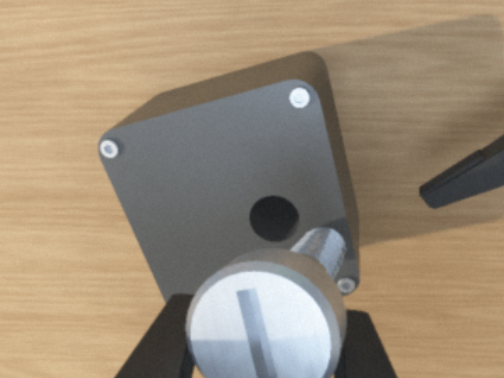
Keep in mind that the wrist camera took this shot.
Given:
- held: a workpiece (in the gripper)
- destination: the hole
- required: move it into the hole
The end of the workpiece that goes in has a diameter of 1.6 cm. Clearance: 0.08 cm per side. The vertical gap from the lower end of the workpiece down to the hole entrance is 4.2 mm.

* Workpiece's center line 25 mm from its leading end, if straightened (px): [319, 287]
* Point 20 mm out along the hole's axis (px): [266, 246]
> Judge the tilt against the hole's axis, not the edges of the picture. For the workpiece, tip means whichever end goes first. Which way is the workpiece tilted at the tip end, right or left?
Right
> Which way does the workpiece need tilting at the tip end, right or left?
Left
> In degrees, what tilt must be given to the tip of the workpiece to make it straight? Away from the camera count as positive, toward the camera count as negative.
-15°
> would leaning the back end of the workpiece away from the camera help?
yes
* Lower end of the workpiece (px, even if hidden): [323, 249]
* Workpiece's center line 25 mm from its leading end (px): [312, 265]
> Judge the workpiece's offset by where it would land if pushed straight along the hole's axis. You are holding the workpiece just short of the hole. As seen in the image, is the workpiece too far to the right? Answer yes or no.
Yes
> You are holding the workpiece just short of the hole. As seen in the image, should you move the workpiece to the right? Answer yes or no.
No
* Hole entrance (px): [274, 219]
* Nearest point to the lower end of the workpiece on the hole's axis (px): [272, 224]
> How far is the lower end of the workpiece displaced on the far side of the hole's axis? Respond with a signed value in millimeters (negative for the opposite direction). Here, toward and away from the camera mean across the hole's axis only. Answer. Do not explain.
+6
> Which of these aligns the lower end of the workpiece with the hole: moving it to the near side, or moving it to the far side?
Near side
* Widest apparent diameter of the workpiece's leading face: 42 px
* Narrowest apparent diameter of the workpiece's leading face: 41 px
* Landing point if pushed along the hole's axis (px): [324, 243]
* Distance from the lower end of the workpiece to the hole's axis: 19 mm
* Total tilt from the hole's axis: 17 degrees
